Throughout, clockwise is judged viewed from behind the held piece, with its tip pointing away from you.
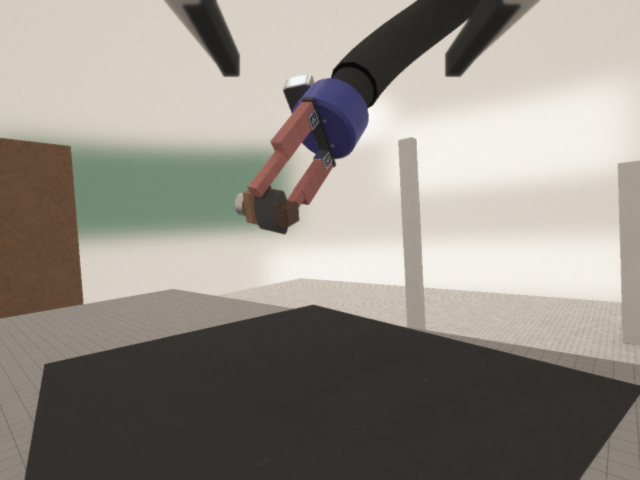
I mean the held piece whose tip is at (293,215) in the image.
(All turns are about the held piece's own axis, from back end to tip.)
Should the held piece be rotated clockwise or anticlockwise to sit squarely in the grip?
clockwise
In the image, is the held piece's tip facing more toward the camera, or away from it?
toward
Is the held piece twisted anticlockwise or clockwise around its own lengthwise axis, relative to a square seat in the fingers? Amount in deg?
anticlockwise, 28 degrees
